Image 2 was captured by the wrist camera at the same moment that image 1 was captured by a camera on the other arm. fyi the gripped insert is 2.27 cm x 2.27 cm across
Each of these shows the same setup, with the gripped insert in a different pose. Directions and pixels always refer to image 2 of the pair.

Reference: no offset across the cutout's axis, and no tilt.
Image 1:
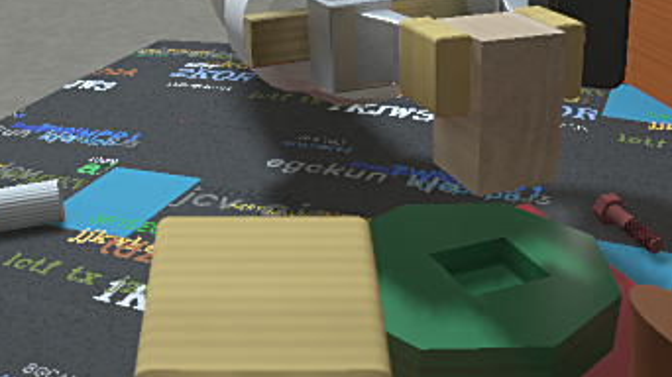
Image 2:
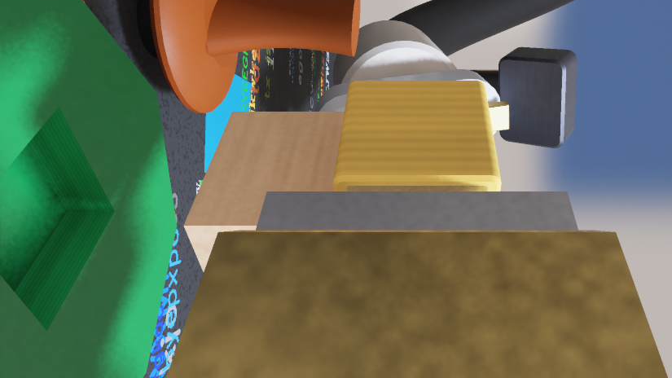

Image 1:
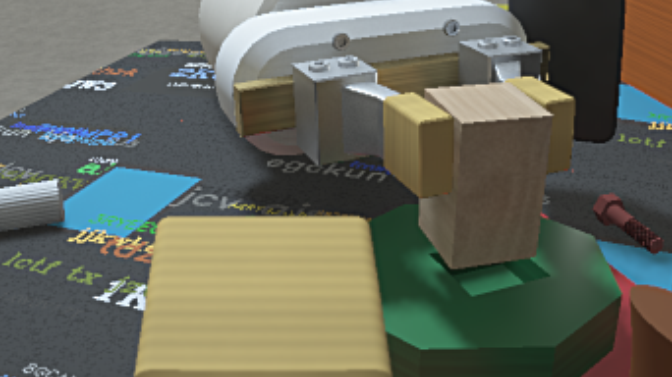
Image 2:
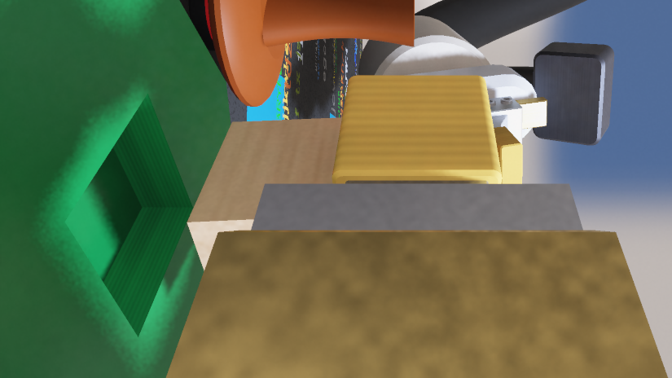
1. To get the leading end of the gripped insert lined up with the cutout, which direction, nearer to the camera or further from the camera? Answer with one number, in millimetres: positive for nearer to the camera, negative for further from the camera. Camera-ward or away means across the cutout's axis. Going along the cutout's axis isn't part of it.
6.6

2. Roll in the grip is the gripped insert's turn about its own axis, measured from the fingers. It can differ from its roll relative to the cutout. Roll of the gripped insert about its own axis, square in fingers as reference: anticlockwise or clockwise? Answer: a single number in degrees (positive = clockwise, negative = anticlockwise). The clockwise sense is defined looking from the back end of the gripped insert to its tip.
6

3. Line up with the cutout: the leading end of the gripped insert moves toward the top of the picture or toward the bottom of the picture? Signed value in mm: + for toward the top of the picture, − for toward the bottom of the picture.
1.9

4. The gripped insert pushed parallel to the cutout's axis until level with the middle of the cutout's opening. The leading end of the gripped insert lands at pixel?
(164, 226)

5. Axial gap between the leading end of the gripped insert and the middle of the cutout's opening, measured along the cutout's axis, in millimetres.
9.9 mm

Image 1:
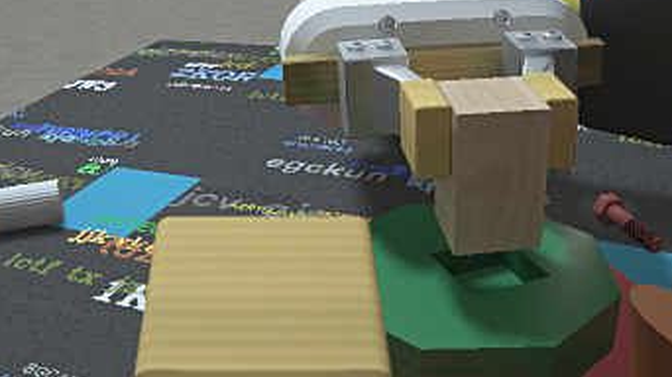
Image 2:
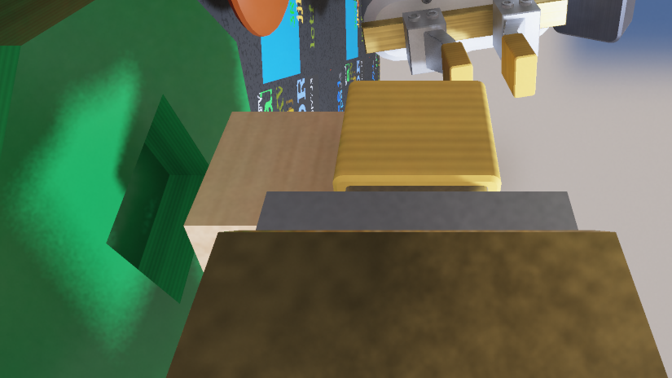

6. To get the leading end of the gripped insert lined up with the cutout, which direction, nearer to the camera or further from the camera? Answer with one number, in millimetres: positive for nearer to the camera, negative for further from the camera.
-0.9

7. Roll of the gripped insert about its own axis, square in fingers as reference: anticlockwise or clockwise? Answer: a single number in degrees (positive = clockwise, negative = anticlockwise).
0

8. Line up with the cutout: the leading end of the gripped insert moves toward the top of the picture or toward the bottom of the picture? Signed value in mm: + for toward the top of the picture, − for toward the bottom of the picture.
2.0

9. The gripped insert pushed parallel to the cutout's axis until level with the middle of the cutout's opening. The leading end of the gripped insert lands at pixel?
(167, 216)

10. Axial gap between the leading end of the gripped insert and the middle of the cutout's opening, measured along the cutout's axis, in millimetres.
9.4 mm
